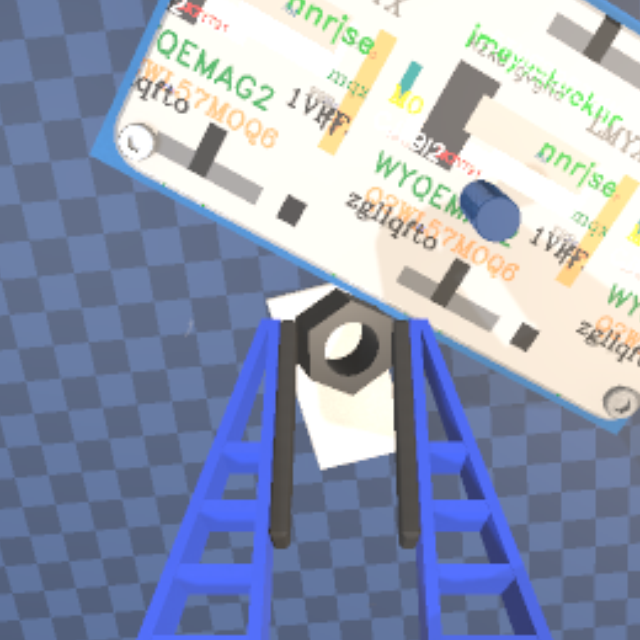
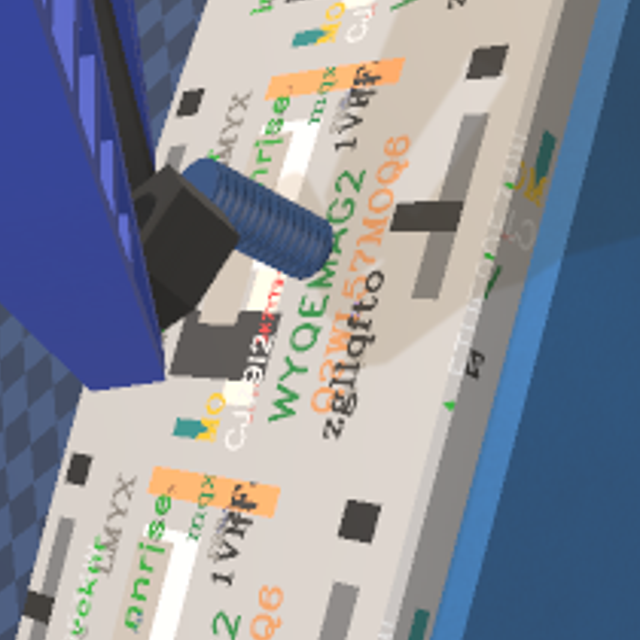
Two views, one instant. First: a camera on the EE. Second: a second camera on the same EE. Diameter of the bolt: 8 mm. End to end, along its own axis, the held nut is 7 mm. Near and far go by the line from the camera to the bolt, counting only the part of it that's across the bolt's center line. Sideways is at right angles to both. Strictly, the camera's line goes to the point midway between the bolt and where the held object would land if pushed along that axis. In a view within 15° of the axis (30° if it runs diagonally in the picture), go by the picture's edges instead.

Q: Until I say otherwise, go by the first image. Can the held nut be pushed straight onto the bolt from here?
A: No. Tilt the held nut's rear end 19° left and 8° closer to the camera, pivoting on its leading end. Shift the held nut 30.1 mm right and 4.1 mm closer to the camera. Then push it straight on.
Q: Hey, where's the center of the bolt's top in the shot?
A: (498, 220)
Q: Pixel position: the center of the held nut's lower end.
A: (336, 333)
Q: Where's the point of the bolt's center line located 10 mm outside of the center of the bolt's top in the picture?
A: (510, 233)
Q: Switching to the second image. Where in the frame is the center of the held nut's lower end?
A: (180, 281)
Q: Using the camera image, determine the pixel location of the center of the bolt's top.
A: (192, 189)
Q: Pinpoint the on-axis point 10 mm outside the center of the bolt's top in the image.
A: (121, 153)
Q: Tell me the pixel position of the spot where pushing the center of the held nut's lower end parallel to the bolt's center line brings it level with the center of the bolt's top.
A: (312, 341)
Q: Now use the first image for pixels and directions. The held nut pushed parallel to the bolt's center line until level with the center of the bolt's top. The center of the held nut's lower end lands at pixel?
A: (337, 300)
